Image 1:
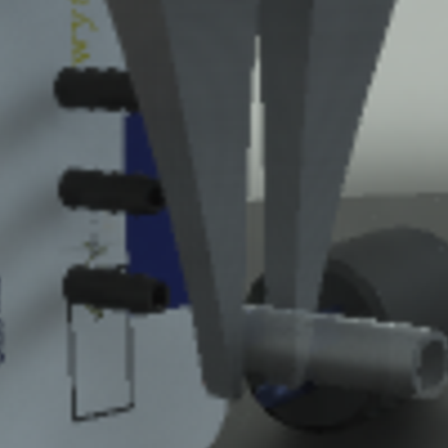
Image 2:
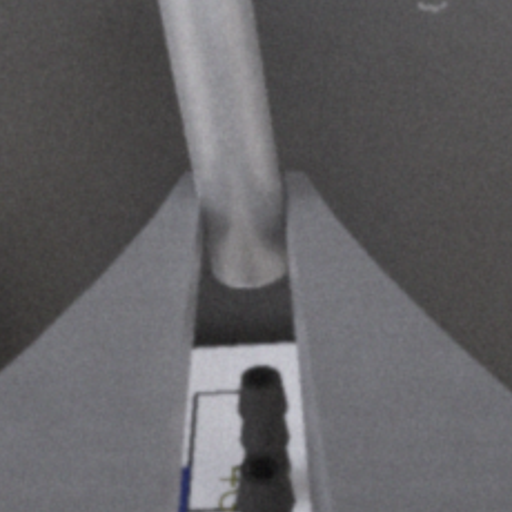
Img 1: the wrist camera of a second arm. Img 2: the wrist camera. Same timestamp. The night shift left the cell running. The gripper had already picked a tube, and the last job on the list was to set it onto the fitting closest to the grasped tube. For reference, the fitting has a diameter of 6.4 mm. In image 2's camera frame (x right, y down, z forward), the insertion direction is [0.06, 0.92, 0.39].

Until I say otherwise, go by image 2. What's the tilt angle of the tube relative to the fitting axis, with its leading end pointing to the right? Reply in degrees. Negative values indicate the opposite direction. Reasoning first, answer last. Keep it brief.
Leading end at [253, 267]
30 mm back along its center line: [209, 21]
If it were straight, that would be at [236, 18]
The difference has a component of 27.6 px to the left
At about 9.51 px/mm, that's 27.6 / 9.51 = 2.9 mm
Its back end leans asin(2.9 / 30) = 6° that way, so its leading end points to the right
Answer: +6
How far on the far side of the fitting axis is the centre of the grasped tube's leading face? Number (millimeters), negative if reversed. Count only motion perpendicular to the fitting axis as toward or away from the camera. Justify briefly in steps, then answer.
Image 2: leading end at [253, 267], fitting at [260, 377]
Image 1: leading end at [219, 334], fitting at [159, 297]
Let g be the gap along the axis, d the offset away from image 2's camera, and s the offset to the right in image 2
s ≈ 0.0 mm
In image 2 it looks 12.7 mm out along the axis: 0.79 g + 0.61 d = 12.7
In image 1 it looks 3.9 mm across the axis (down is positive): 0.97 d + 0.26 s = 3.9
Solving: g = 13.0 mm, d = 4.0 mm
Answer: +4.0
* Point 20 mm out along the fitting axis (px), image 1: [253, 312]
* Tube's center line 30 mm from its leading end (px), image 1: [387, 358]
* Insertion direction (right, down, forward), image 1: [-0.69, -0.24, 0.69]
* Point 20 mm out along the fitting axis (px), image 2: [250, 230]
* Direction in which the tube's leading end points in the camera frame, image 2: [0.16, 0.91, 0.38]
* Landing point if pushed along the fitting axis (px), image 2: [259, 357]
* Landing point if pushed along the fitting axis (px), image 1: [160, 323]
